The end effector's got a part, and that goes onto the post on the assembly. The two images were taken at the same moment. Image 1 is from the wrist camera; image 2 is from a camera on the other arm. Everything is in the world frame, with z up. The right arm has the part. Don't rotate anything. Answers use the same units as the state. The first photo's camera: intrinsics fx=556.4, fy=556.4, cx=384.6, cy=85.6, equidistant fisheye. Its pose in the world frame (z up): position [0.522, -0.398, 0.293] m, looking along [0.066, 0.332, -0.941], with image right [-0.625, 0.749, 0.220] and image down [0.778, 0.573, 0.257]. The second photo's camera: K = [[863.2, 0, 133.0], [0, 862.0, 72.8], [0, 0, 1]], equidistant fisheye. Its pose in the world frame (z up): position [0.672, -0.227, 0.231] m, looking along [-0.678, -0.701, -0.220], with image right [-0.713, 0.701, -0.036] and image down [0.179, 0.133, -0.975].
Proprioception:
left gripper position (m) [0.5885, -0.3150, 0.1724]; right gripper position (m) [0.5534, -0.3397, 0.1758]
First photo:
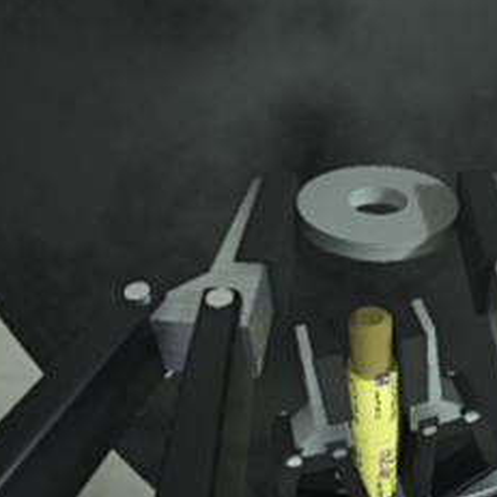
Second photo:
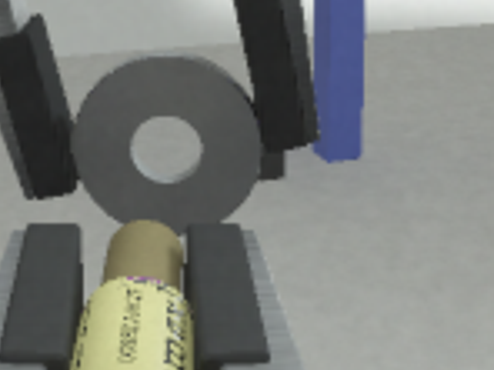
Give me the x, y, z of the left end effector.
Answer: [0.5885, -0.3150, 0.1724]
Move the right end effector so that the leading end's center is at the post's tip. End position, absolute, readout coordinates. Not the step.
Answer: [0.5807, -0.3186, 0.1705]
